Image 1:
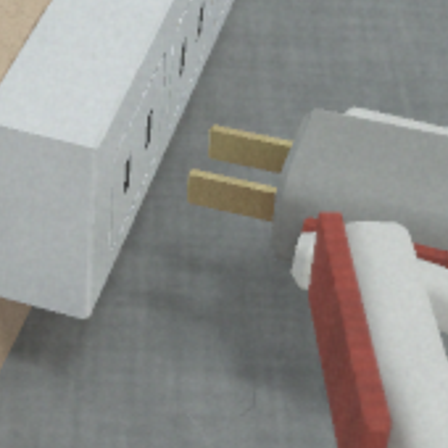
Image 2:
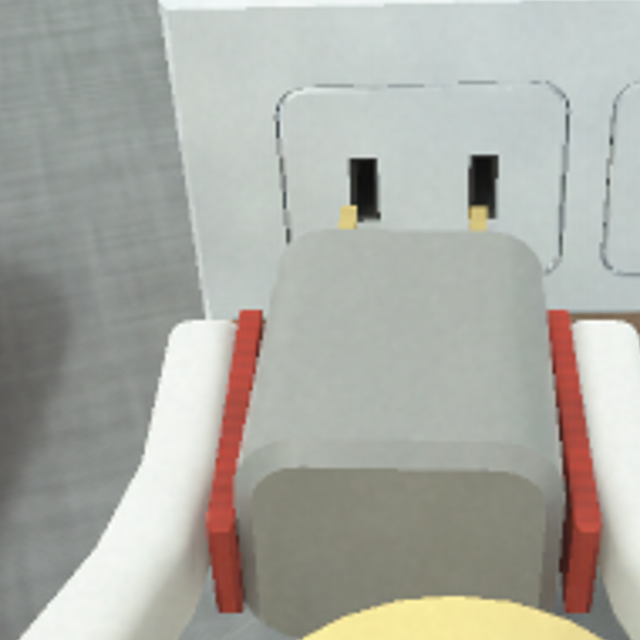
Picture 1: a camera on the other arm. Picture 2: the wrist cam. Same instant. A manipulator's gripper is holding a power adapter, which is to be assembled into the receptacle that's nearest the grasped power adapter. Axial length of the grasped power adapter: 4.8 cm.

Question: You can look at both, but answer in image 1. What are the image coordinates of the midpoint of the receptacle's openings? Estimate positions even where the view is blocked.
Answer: (138, 151)
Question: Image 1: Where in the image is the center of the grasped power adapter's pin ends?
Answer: (199, 163)
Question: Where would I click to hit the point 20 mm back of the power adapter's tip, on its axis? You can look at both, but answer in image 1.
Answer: (313, 188)
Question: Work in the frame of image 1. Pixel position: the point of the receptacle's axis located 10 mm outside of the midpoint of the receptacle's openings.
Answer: (193, 165)
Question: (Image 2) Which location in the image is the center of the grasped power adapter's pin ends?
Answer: (413, 231)
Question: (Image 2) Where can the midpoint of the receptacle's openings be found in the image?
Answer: (423, 188)
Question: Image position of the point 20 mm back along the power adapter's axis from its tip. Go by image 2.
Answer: (408, 344)
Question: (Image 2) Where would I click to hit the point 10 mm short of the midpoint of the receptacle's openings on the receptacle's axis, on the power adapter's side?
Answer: (424, 240)
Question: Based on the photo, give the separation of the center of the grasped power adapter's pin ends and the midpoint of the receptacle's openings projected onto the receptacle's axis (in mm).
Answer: 11 mm
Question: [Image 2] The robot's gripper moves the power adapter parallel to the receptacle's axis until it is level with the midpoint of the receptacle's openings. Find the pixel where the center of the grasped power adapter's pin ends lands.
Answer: (413, 174)
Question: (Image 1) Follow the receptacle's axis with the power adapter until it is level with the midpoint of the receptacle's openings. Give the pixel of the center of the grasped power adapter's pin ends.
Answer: (136, 148)
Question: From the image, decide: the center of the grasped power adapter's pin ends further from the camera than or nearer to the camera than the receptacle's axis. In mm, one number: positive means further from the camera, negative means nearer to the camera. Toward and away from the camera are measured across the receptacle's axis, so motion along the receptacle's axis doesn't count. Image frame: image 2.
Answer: -2
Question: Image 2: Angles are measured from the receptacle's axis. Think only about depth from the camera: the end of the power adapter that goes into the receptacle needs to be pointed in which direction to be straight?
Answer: Toward the camera
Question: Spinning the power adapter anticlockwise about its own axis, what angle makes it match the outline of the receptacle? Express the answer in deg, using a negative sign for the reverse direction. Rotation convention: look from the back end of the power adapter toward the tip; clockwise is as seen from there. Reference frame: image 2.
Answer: 1
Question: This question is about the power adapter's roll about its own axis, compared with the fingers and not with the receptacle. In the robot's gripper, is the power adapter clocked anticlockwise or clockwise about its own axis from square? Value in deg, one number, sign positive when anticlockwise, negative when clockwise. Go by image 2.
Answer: 0
